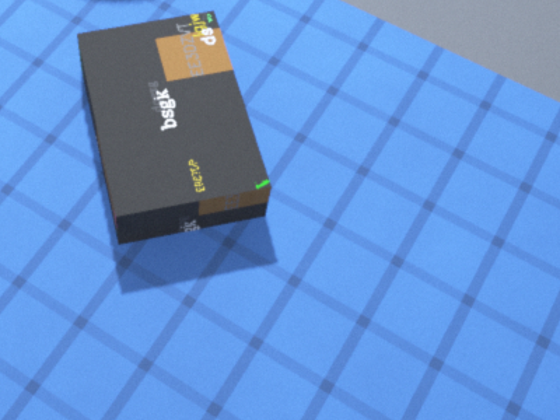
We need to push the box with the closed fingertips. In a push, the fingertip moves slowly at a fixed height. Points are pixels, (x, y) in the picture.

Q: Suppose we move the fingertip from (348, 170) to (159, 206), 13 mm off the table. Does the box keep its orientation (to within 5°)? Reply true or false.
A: false

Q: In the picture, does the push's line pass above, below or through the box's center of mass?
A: Below it

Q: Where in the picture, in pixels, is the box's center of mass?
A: (168, 122)

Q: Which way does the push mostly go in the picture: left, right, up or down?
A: left
